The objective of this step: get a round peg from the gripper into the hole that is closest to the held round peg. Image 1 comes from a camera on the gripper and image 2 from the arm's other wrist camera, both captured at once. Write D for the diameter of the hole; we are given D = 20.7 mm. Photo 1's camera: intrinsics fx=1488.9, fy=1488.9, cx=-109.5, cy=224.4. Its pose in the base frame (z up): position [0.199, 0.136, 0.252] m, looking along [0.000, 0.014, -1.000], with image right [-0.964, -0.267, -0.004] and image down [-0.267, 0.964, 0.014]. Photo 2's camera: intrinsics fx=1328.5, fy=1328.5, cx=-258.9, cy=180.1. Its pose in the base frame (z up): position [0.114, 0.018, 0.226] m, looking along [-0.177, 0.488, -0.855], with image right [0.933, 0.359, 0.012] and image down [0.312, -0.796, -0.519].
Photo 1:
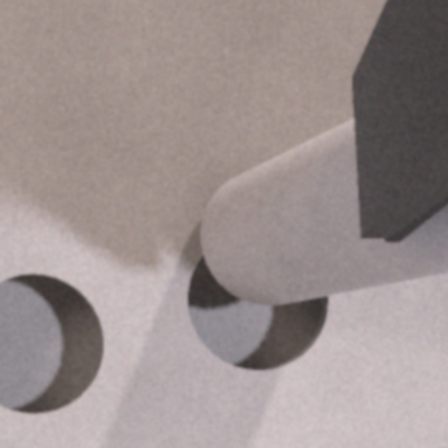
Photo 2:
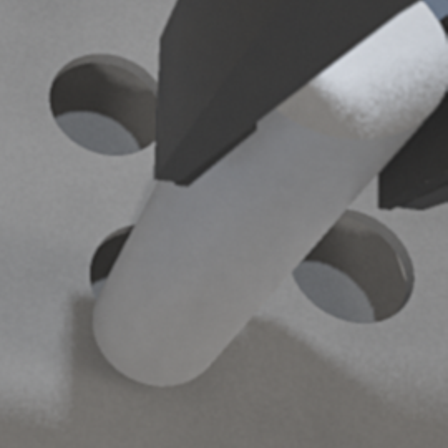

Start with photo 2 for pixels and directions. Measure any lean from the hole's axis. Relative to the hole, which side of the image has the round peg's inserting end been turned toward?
Right
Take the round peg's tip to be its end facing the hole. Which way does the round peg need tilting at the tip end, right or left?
Left
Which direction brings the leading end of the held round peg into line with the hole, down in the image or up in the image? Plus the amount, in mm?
8.9 mm up
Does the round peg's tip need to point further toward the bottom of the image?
Yes
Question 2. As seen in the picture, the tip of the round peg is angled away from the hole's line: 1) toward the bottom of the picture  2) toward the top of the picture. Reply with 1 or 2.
2
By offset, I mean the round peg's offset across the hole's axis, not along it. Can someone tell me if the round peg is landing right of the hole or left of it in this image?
It's landing left of it.
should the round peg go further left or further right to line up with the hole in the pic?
further right
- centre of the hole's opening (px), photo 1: (257, 300)
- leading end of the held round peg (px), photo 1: (267, 237)
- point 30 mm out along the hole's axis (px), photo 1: (311, 296)
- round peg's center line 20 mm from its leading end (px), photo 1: (315, 221)
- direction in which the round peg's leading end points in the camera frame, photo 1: [-0.07, 0.12, 0.99]
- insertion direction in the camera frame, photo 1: [0.02, 0.07, 1.00]
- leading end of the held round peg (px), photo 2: (156, 325)
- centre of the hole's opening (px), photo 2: (152, 281)
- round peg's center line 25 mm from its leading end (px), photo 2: (193, 270)
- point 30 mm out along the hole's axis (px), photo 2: (214, 202)
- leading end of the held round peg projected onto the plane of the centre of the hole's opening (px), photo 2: (149, 332)
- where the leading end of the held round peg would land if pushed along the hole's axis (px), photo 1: (262, 238)
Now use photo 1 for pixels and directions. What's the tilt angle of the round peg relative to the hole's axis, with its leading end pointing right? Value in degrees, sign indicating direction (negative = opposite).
-5
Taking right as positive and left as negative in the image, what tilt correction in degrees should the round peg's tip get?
5°
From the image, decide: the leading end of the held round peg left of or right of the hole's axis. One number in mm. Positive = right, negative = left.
0.8
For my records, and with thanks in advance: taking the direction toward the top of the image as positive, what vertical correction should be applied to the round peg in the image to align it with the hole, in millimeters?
-9.1 mm
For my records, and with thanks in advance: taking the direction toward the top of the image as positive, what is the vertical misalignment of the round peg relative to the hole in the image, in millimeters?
+9.1 mm
